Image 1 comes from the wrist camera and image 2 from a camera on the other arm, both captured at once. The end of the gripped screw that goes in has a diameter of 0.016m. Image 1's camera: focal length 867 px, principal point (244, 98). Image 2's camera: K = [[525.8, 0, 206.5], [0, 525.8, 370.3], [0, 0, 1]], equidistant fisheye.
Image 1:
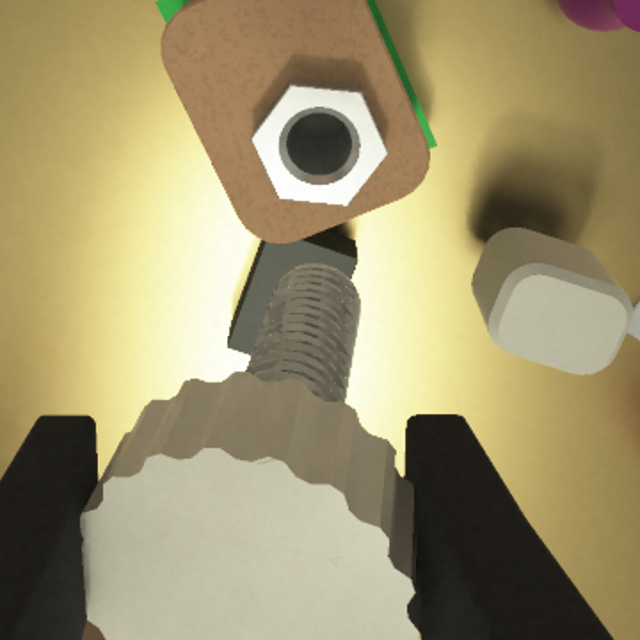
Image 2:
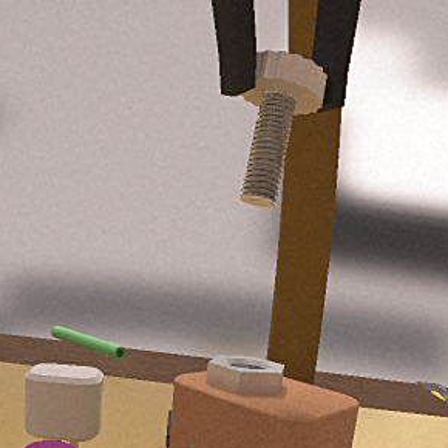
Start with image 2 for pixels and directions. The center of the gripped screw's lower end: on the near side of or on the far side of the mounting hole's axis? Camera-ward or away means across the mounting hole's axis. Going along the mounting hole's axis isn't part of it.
Far side
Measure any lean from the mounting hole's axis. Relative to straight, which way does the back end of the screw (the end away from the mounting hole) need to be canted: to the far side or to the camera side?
Camera side
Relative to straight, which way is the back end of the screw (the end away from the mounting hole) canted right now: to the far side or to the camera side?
Far side
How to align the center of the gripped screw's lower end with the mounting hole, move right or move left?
Right
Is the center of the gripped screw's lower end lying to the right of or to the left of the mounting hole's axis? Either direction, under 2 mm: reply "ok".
Left
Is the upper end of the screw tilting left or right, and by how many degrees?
Right, 5.7 degrees
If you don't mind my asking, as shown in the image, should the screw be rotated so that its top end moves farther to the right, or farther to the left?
Its top end should move 5.7° farther to the left.
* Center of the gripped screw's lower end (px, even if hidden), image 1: (317, 301)
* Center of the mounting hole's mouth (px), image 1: (319, 146)
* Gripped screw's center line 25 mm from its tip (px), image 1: (295, 384)
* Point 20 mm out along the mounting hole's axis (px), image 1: (320, 171)
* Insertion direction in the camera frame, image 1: [0.07, -0.23, 0.97]
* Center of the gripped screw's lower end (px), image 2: (257, 202)
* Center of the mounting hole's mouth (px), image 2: (247, 363)
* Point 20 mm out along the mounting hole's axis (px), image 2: (252, 316)
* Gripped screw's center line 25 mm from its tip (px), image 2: (268, 148)
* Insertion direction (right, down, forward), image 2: [-0.10, 0.97, 0.22]
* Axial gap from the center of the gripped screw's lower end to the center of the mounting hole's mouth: 6.81 cm
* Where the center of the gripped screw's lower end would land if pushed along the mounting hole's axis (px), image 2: (240, 359)
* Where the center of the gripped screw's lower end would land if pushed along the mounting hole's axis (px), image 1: (315, 178)
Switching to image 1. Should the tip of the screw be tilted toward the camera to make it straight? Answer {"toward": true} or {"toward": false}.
{"toward": false}
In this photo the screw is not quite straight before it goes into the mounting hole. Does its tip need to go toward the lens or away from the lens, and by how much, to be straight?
Away from the lens, 2.9°
